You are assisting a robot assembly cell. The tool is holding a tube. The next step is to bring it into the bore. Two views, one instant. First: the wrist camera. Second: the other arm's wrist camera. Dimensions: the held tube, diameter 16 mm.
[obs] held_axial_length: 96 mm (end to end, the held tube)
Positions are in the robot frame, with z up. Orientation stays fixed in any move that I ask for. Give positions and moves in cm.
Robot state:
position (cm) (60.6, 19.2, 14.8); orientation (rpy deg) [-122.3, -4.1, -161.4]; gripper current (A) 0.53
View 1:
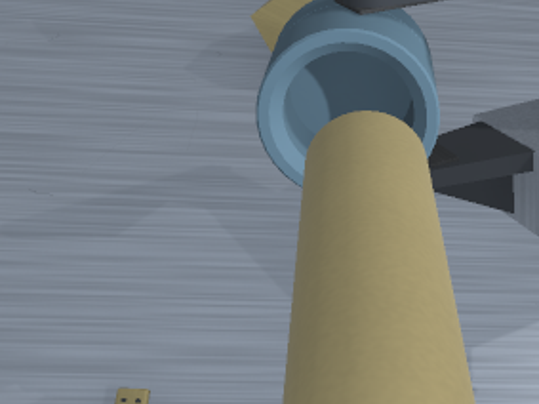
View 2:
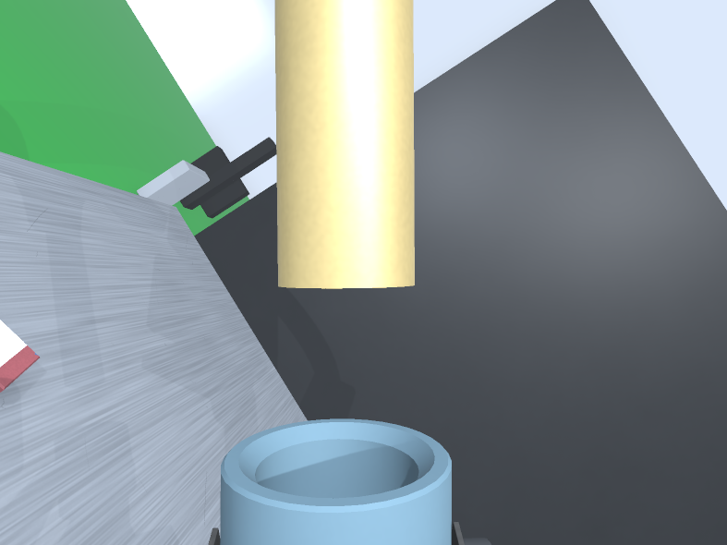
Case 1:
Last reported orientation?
[-122.3, -4.1, -161.4]
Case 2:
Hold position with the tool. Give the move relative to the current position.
(0.0, 0.0, 0.0)
